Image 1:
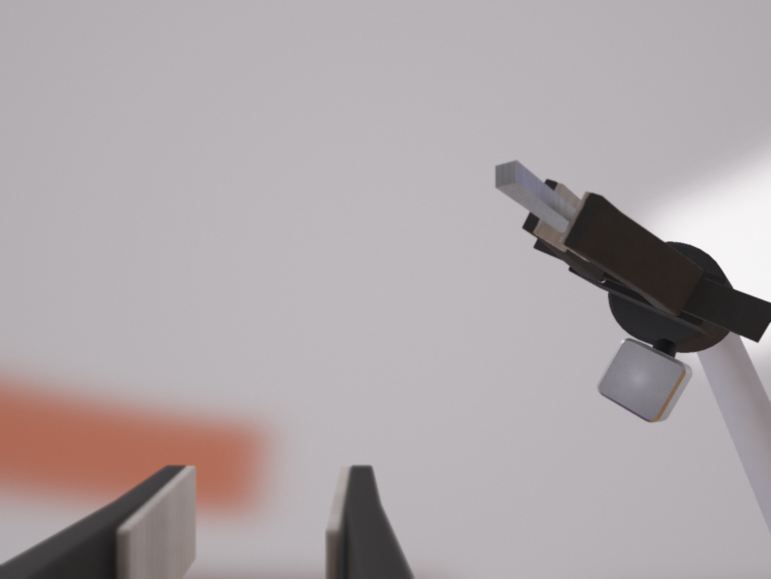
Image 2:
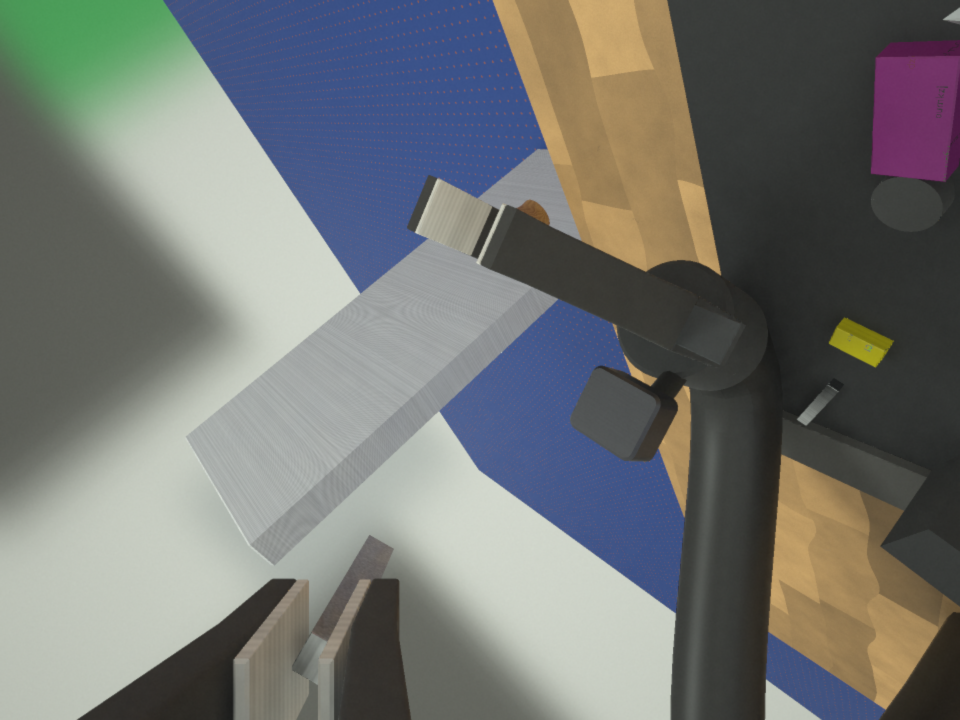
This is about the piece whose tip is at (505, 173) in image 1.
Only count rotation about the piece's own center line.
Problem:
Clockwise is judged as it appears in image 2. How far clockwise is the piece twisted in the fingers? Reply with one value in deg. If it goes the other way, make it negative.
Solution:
30
